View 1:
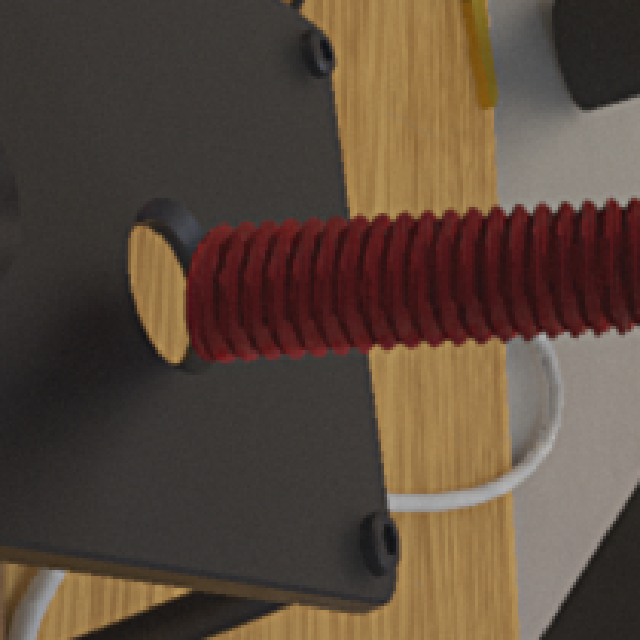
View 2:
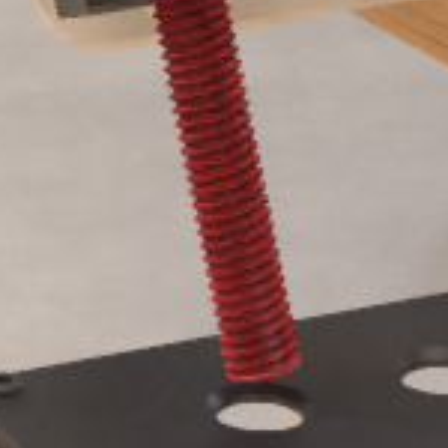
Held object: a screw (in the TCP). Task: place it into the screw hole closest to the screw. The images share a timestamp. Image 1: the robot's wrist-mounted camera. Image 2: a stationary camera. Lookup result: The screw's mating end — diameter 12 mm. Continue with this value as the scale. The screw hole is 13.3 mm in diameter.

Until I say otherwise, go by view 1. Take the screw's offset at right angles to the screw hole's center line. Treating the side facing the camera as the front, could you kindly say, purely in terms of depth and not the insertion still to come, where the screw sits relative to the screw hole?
In front of it

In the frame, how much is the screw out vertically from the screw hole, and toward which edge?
1.8 mm, toward the bottom edge

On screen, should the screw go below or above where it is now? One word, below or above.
above

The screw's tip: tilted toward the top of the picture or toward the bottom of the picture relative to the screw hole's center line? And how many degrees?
up, 17.0°
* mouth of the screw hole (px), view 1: [179, 284]
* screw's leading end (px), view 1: [212, 293]
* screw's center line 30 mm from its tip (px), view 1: [539, 271]
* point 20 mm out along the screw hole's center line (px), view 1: [382, 204]
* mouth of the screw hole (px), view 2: [260, 405]
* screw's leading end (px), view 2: [264, 371]
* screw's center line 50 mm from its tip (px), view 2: [200, 53]
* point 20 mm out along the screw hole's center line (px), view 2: [264, 286]
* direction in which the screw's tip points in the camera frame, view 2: [0.20, 0.96, 0.19]
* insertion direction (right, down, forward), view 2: [-0.01, 0.92, 0.39]
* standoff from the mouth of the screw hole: 4.1 mm
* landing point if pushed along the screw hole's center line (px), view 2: [263, 395]
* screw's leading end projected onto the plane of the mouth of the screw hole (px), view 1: [169, 310]
